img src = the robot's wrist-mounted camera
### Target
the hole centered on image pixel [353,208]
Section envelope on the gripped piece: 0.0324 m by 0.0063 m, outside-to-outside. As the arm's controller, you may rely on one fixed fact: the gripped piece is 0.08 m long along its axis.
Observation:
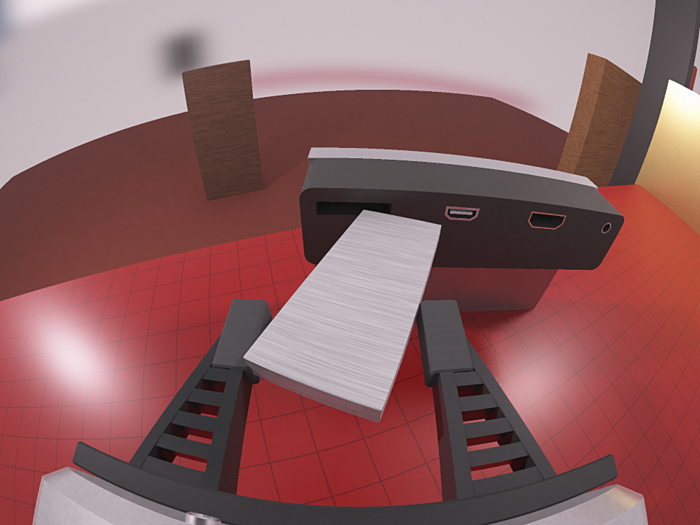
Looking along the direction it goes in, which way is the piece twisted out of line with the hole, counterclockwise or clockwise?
It's twisted 2° counterclockwise out of line.
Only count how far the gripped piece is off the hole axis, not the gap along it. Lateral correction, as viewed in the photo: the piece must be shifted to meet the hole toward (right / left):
Left
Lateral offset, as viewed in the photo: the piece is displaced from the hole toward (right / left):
Right
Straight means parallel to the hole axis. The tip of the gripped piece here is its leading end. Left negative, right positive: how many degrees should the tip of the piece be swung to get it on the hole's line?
-20°
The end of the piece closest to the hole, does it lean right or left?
It leans right.
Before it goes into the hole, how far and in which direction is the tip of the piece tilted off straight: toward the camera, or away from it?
10° away from the camera
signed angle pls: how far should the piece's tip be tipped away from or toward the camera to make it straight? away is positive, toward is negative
-10°
